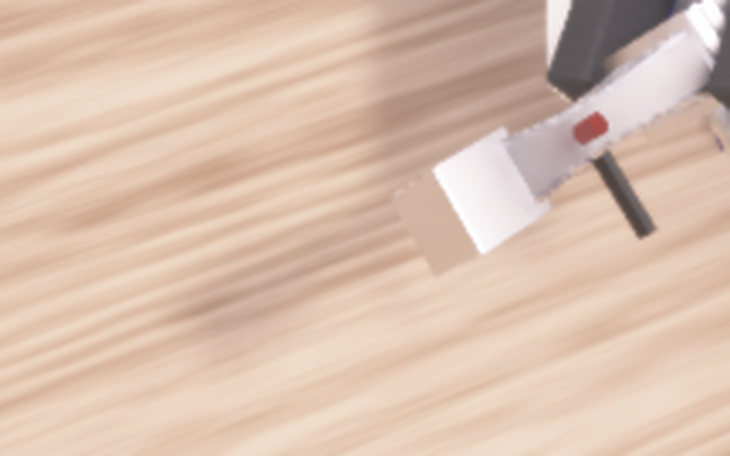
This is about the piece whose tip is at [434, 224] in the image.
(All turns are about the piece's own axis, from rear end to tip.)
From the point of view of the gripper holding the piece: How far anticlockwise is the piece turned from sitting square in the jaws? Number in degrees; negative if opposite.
-24
